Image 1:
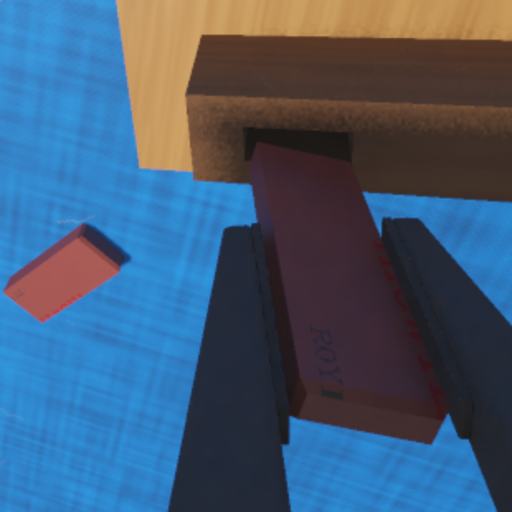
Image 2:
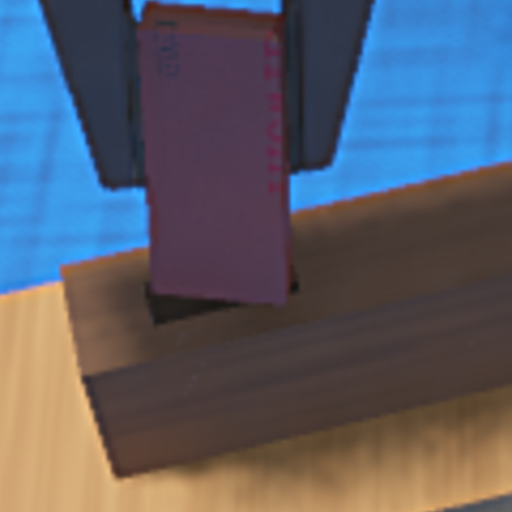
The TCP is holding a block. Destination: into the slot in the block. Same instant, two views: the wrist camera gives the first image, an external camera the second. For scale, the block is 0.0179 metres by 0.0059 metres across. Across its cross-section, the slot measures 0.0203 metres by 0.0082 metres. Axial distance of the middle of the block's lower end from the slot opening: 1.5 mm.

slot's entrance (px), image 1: (297, 147)
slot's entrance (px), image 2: (221, 287)
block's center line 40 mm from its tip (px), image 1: (359, 379)
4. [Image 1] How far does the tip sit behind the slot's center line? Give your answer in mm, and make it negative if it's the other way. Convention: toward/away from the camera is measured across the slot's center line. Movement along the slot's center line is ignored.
2.1
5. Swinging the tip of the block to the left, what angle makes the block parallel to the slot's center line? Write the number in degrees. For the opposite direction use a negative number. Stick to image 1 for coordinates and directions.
-10
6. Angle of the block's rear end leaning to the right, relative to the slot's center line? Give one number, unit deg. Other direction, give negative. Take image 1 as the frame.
10
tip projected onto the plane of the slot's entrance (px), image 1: (298, 155)
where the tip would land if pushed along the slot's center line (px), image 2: (224, 298)
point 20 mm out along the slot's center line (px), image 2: (192, 182)
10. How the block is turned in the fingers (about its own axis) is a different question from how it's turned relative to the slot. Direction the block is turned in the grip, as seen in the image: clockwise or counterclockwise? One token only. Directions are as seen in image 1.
clockwise
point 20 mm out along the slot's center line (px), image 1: (299, 237)
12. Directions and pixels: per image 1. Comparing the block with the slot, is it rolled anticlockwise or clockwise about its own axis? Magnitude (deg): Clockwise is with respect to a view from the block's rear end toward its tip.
clockwise, 18°
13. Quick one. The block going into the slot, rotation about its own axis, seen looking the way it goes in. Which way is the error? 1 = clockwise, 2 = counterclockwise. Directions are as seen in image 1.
1
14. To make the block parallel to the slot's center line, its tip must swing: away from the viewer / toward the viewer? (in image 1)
toward
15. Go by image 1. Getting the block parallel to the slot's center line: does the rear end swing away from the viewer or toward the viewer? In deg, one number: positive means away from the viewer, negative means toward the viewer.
5
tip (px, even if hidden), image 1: (298, 161)
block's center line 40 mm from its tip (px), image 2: (212, 44)
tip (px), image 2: (222, 290)
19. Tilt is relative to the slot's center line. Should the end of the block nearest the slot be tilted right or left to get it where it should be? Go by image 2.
right
